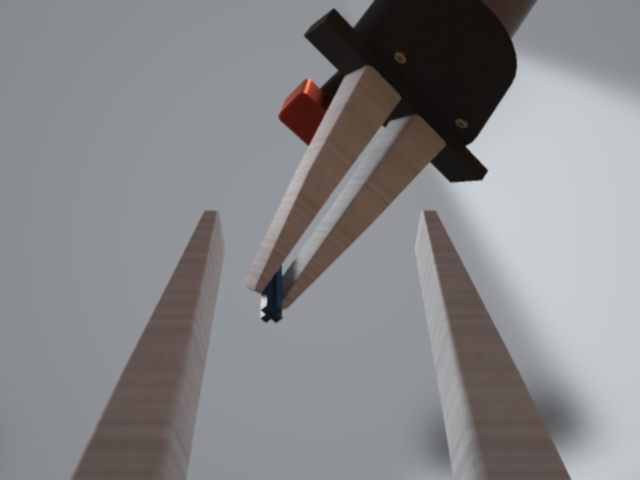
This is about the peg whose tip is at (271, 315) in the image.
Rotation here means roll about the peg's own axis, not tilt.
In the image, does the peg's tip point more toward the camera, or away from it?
Toward

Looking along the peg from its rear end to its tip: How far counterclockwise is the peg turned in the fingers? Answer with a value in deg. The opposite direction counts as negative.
5.5
